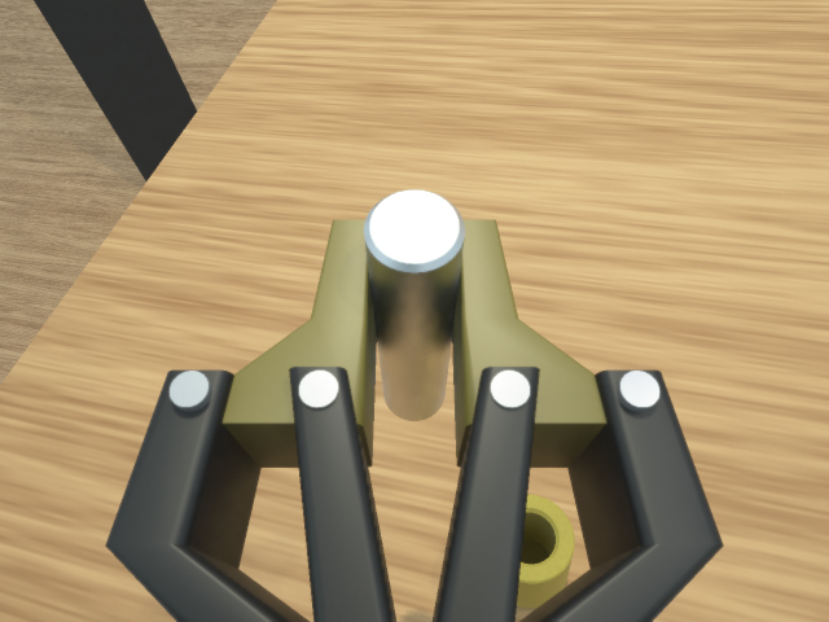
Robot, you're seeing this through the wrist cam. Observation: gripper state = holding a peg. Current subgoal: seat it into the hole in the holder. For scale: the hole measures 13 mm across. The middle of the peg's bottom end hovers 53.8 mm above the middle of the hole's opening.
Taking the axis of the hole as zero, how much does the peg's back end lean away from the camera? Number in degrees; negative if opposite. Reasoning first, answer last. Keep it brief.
Bottom at (414, 392)
50 mm back along its center line: (414, 259)
If it were straight, that would be at (367, 217)
The difference has a component of 42.4 px towards the camera
At about 5.39 px/mm, that's 42.4 / 5.39 = 7.9 mm
Its back end leans asin(7.9 / 50) = 9° that way, so its bottom points away from the camera
Final answer: -9
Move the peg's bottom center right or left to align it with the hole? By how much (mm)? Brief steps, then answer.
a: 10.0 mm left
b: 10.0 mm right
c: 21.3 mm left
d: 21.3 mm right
Bottom at (414, 392), hole at (529, 536)
Gap along the axis ≈ 53.8 mm
Pushed straight in, it lands at (440, 490)
Its miss has a component of 82.1 px left
Scale that way ≈ 3.85 px/mm
Offset = 82.1 / 3.85 = 21.3 mm
Final answer: d
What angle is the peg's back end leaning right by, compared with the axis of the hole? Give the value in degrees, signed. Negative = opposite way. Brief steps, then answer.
Bottom at (414, 392)
50 mm back along its center line: (414, 259)
If it were straight, that would be at (367, 217)
The difference has a component of 43.7 px right
At about 7.34 px/mm, that's 43.7 / 7.34 = 6.0 mm
Its back end leans asin(6.0 / 50) = 7° that way, so its bottom points left
Final answer: 7
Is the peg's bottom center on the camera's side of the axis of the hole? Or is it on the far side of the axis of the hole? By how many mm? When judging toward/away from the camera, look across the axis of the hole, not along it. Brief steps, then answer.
Bottom at (414, 392), hole at (529, 536)
Gap along the axis ≈ 53.8 mm
Pushed straight in, it lands at (440, 490)
Its miss has a component of 55.6 px away from the camera
Scale that way ≈ 3.82 px/mm
Offset = 55.6 / 3.82 = 14.6 mm
Final answer: far side, 14.6 mm
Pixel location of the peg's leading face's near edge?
(416, 418)
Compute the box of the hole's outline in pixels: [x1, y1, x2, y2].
[503, 511, 555, 563]
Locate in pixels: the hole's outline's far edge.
(525, 511)
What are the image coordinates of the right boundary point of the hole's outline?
(555, 533)
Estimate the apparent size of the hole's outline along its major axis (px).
54 px
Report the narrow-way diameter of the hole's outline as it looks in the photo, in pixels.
50 px
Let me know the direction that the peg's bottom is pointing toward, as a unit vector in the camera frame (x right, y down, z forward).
[0.00, 0.47, 0.88]
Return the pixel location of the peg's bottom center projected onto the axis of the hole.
(533, 447)
